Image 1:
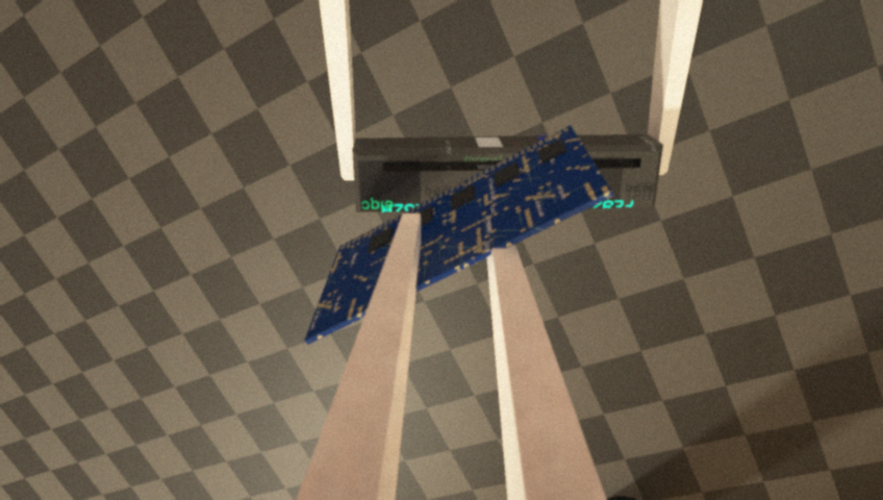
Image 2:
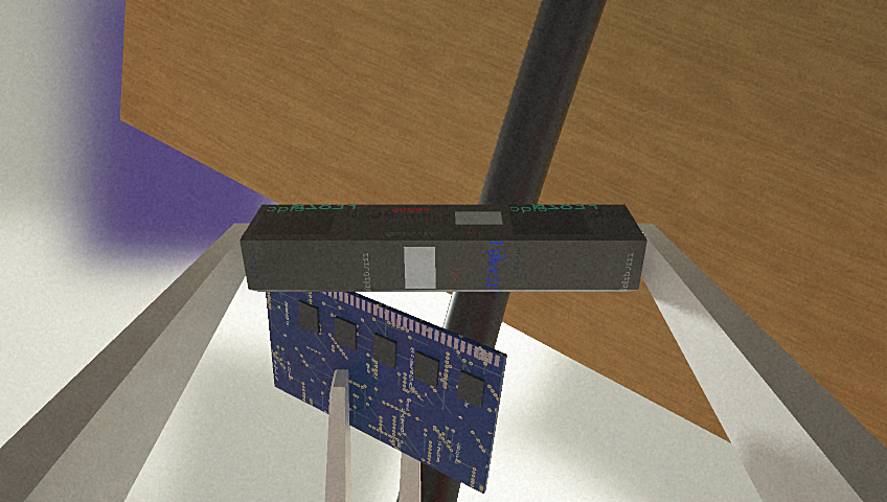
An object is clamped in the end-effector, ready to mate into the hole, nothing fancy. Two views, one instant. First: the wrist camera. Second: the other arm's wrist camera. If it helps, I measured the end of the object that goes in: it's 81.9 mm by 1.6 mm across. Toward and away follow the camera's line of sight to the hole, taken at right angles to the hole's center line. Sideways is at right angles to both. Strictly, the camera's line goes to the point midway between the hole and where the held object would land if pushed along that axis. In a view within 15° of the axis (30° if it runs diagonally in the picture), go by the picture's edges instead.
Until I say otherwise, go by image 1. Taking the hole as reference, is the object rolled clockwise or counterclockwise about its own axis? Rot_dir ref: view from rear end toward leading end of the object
counterclockwise
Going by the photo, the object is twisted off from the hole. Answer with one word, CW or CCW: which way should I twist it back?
CW
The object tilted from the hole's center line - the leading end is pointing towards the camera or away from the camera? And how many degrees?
towards, 1.2 deg
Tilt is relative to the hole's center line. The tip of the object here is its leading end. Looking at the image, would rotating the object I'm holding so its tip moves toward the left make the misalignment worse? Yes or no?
No
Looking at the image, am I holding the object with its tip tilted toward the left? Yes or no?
No
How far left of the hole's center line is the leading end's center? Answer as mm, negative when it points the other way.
21.2
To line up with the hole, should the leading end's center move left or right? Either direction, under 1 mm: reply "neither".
right
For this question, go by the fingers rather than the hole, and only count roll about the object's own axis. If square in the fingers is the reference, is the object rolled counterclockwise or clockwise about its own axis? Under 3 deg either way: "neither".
counterclockwise
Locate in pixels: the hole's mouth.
(513, 165)
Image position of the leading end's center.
(450, 190)
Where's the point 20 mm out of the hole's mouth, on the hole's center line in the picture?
(523, 184)
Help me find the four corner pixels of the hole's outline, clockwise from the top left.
(384, 162), (640, 158), (639, 167), (384, 171)
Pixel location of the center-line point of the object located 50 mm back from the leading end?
(449, 265)
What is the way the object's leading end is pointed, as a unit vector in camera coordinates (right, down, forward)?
[0.02, -0.45, 0.89]
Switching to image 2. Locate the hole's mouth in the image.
(447, 283)
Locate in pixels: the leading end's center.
(374, 301)
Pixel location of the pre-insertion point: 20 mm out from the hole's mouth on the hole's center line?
(447, 344)
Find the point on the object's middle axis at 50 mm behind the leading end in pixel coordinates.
(372, 427)
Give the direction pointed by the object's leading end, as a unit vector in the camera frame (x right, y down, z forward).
[0.07, -0.85, -0.52]
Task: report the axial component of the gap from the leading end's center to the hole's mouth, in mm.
8.9 mm
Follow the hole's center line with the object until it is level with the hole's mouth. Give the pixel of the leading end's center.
(372, 273)
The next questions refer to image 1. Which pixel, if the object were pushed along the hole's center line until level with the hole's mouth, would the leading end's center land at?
(449, 181)
